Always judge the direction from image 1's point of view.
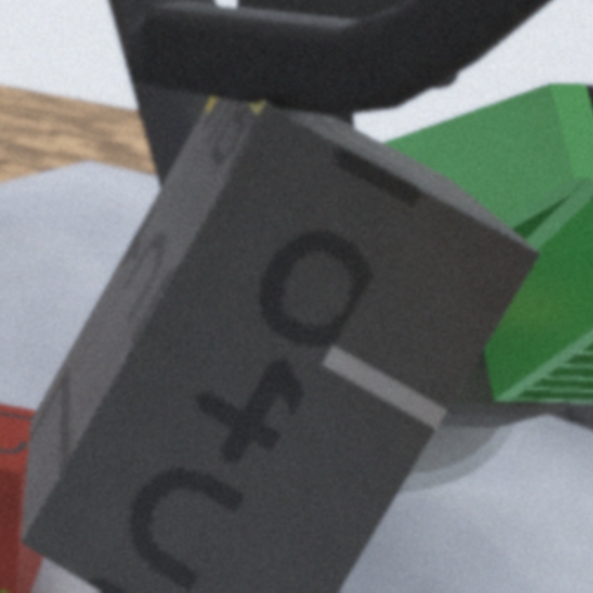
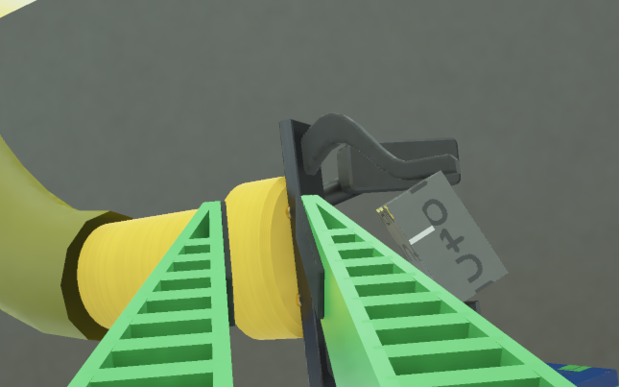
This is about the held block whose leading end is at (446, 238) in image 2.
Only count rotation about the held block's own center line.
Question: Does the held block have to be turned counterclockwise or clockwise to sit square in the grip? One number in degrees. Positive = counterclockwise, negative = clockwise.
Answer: 26
